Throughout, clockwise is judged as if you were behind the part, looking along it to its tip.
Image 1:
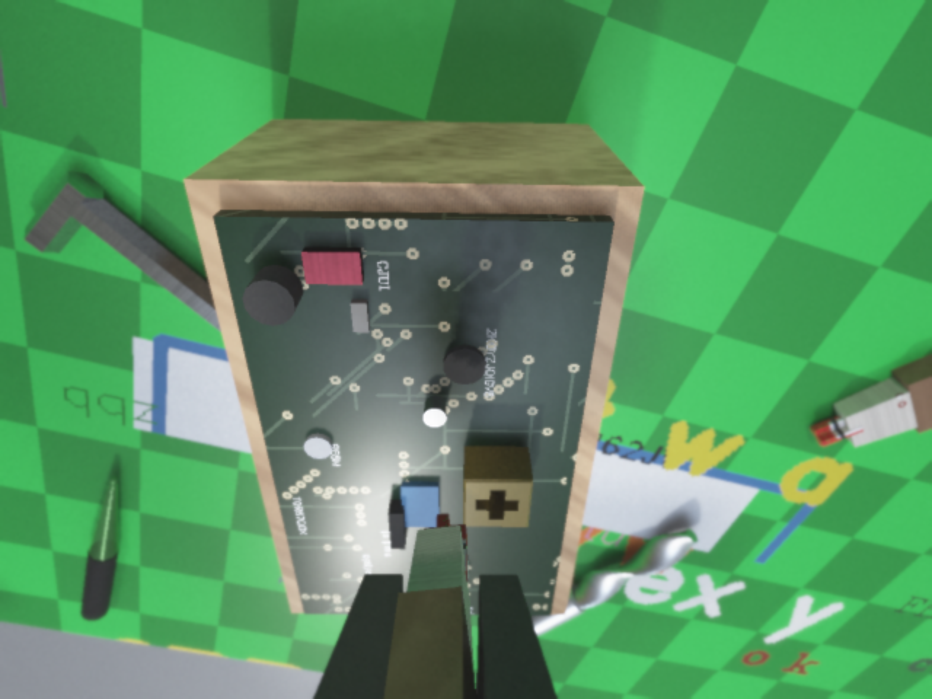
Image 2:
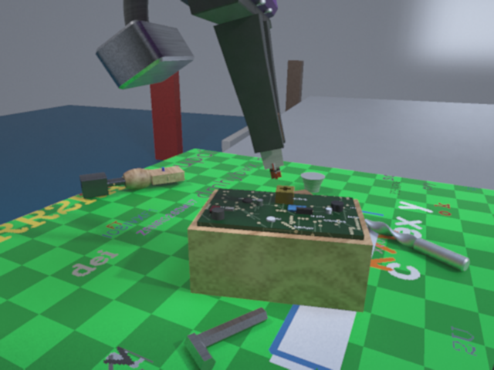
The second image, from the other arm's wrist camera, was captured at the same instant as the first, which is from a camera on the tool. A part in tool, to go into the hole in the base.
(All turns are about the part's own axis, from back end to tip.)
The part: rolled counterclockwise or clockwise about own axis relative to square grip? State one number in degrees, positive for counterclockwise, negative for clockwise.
7
